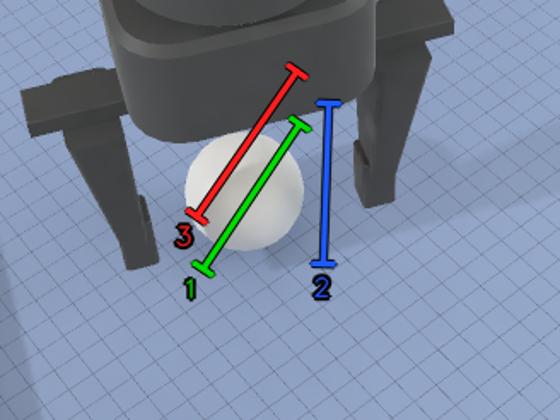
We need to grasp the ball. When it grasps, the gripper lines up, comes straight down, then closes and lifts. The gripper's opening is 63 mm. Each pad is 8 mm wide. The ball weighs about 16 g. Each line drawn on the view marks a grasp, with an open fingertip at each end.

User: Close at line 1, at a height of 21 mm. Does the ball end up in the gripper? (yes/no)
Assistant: yes
